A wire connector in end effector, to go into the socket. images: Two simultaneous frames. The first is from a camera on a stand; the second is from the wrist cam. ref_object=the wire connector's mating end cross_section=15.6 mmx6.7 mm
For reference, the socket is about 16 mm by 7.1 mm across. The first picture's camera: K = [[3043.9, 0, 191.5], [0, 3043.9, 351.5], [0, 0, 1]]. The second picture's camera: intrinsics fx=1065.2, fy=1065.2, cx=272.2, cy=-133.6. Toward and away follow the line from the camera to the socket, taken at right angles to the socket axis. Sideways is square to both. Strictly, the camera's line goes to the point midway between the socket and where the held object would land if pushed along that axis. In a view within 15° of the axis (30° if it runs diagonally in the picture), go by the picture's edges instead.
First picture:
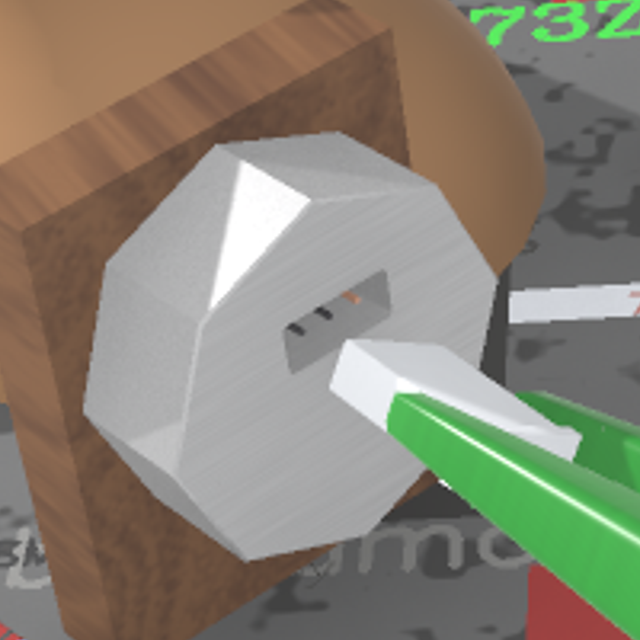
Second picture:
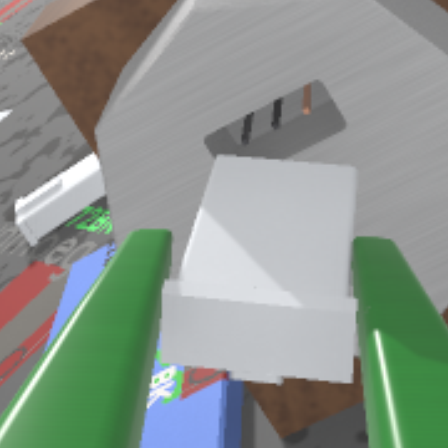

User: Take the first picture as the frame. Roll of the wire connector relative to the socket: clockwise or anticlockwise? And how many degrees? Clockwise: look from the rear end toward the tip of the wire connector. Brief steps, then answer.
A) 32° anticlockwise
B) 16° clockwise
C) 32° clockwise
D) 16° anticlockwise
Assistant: Across its tip, its midline runs from (376, 392) to (395, 340)
Matched to the socket, that would run from (389, 389) to (382, 343)
So it's rolled about 32° clockwise
Answer: C

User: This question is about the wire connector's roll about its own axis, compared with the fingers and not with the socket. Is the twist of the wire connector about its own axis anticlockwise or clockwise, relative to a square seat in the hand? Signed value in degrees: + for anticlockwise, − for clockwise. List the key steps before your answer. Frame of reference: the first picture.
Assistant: Across its tip, its midline runs from (376, 392) to (395, 340)
Square in the fingers, that would run from (376, 392) to (395, 340)
So it's rolled about 0°
Answer: 0

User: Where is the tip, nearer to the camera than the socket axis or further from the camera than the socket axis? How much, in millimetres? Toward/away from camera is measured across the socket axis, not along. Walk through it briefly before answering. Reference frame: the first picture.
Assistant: The first picture: tip at (385, 366), socket at (338, 321)
The second picture: tip at (285, 186), socket at (274, 132)
Let g be the gap along the axis, d the offset away from the first picture's camera, and s the offset downward in the first picture
s ≈ 1.6 mm
In the first picture it looks 7.5 mm out along the axis: 0.74 g + 0.67 d = 7.5
In the second picture it looks 1.8 mm across the axis (right is positive): 0.96 d - 0.29 s = 1.8
Solving: g = 8.0 mm, d = 2.4 mm
Answer: Further, 2.4 mm

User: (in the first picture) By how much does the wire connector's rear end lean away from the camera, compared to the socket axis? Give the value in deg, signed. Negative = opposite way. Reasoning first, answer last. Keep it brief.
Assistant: If it were straight, the wire connector would be seen about 49° from end-on
It's seen about 47° from end-on
Its rear end leans 49 - 47 = 2° nearer to the camera, so its tip points further from the camera
Answer: -2
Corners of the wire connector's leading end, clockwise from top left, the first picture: (344, 337), (444, 344), (425, 395), (326, 389)
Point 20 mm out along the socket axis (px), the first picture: (449, 390)
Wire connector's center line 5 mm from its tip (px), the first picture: (411, 385)
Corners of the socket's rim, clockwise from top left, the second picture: (201, 138), (319, 77), (349, 127), (231, 186)
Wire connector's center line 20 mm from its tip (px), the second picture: (263, 303)
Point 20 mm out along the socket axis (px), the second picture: (265, 226)
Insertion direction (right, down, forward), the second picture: [0.05, -0.22, 0.97]
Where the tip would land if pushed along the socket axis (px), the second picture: (288, 151)
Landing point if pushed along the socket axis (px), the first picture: (342, 339)
